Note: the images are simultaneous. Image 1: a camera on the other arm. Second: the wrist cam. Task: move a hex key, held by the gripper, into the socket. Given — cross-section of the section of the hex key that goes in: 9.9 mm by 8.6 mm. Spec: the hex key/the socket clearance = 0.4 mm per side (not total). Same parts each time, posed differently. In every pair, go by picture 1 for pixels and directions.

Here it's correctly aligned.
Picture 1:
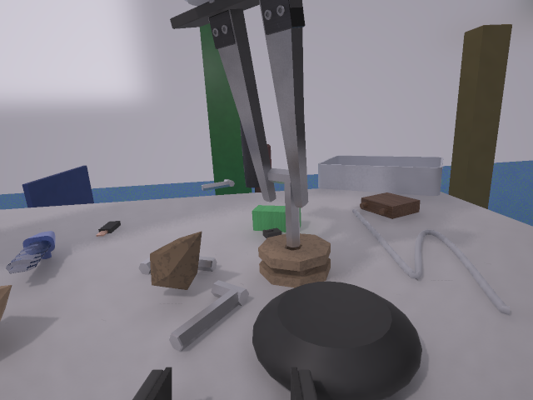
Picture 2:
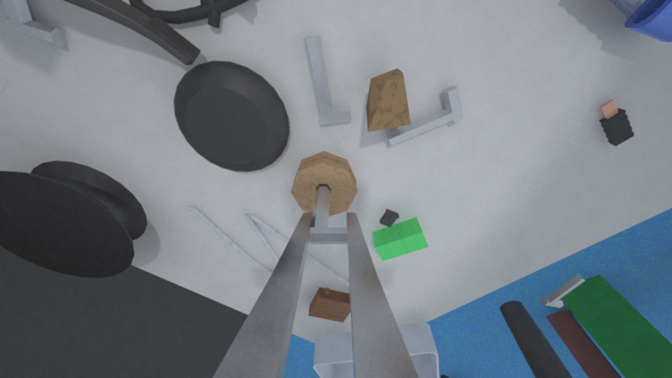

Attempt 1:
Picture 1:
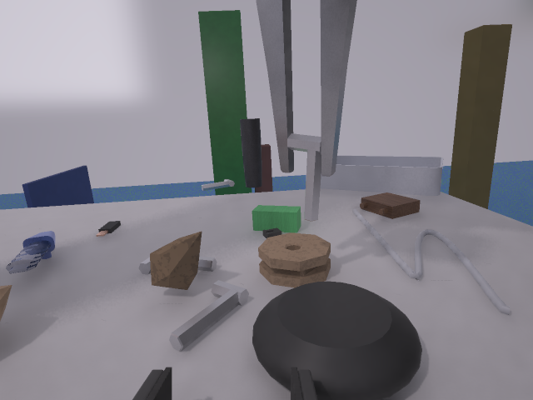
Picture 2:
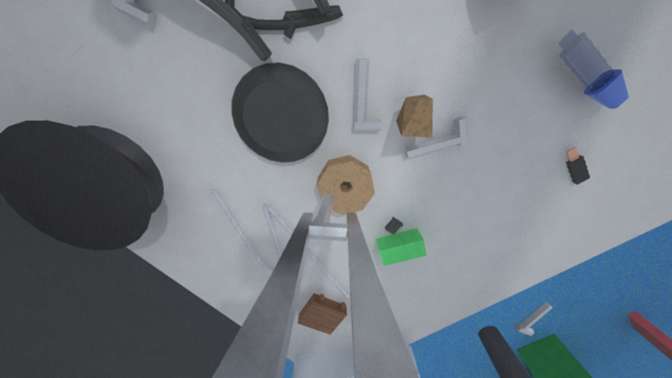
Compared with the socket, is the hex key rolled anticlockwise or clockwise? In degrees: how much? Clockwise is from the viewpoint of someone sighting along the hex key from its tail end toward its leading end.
Anticlockwise, 8°
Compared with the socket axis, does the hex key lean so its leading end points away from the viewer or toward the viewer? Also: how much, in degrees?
Away, 6°
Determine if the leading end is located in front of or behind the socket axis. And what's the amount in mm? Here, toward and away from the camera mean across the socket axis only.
In front, 8.1 mm
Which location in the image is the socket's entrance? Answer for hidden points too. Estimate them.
(293, 246)
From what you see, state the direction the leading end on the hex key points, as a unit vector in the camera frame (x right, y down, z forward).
[-0.01, 0.93, 0.35]

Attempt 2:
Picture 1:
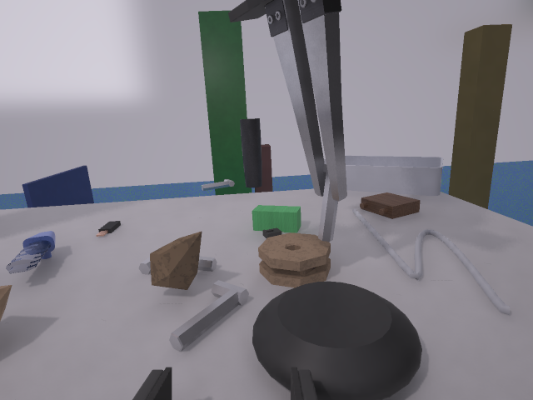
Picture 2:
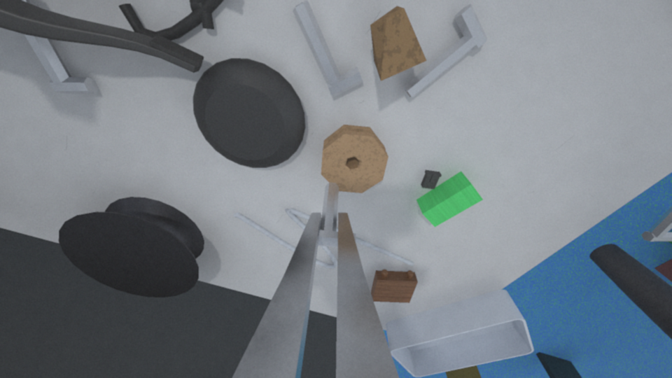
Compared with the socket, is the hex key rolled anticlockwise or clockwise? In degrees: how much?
Clockwise, 23°
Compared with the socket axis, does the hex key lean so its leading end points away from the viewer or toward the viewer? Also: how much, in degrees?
Toward, 3°
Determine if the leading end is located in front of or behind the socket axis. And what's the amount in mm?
In front, 2.0 mm
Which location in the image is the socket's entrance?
(293, 246)
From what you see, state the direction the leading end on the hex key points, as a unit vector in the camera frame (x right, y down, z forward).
[-0.08, 0.97, 0.22]

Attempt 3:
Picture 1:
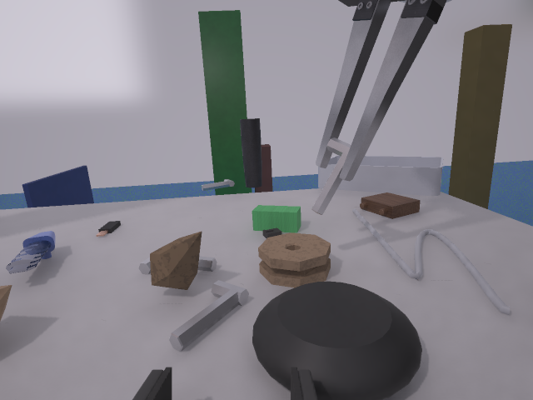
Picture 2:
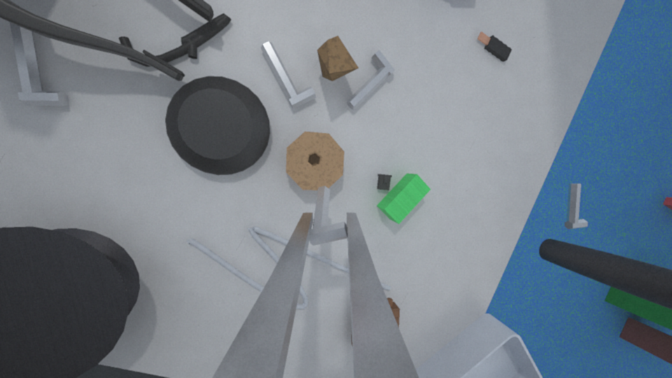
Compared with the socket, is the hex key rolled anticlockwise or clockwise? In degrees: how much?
Anticlockwise, 1°
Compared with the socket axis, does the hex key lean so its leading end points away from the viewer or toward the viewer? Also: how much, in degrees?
Toward, 7°
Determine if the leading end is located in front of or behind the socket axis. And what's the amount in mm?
Behind, 16.8 mm
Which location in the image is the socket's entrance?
(293, 246)
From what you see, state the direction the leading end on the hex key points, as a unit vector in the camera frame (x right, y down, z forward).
[-0.46, 0.87, 0.17]
